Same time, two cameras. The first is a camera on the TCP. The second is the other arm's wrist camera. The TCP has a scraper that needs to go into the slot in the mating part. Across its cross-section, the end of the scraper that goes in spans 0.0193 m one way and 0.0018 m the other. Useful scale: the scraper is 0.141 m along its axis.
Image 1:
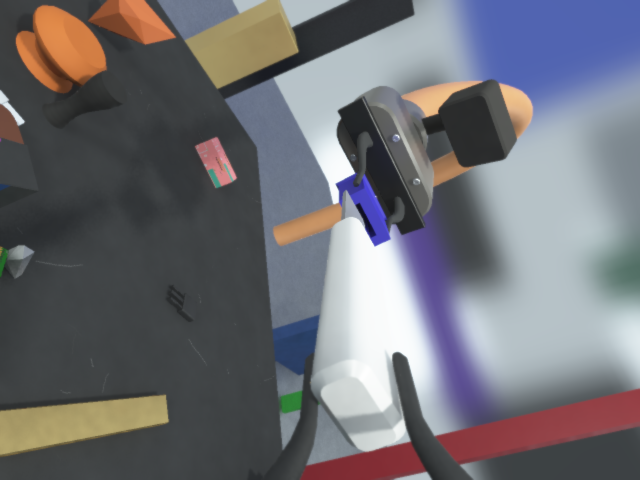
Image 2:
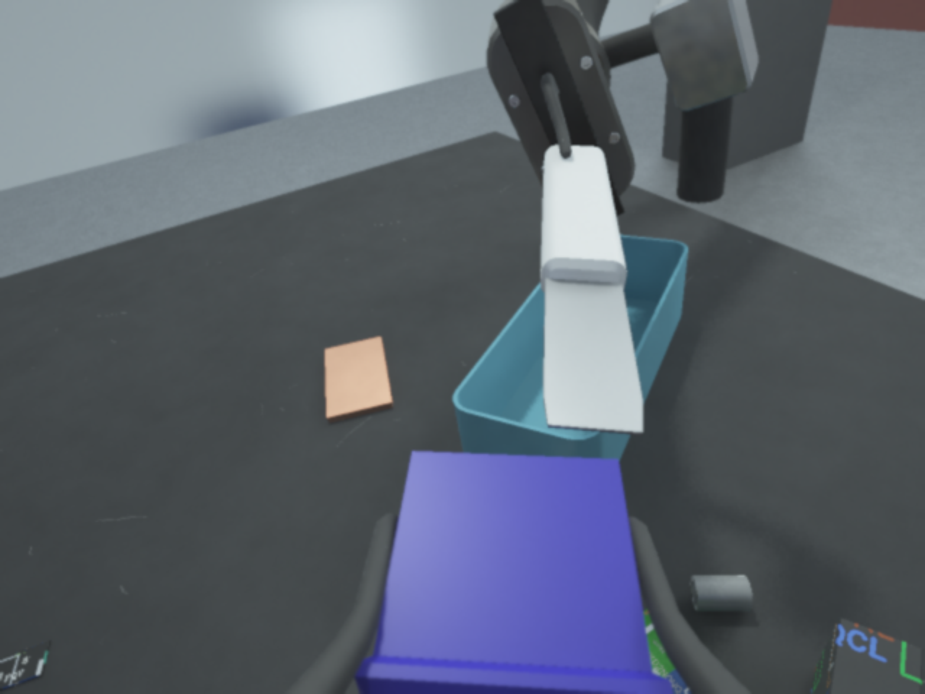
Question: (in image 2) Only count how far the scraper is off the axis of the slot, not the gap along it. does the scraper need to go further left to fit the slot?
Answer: yes
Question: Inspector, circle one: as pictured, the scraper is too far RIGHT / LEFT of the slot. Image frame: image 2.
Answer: Right
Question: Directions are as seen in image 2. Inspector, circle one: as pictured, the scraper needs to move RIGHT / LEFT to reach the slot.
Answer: Left
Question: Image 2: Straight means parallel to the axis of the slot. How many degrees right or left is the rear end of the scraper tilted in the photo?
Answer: 2.1° right.
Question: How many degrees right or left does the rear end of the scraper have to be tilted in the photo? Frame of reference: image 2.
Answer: 2.1° left.
